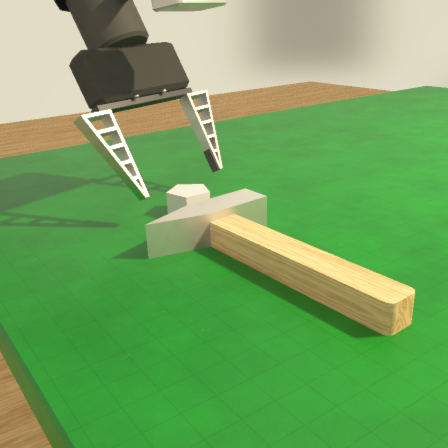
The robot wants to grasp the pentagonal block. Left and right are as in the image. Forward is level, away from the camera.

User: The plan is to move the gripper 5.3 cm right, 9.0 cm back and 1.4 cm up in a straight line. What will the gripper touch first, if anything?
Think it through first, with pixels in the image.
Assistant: Path of the gripper's tip: [184, 183] to [246, 200]
Height above the table: 2.6 cm to 3.9 cm
Nothing is in the way.
Answer: Nothing
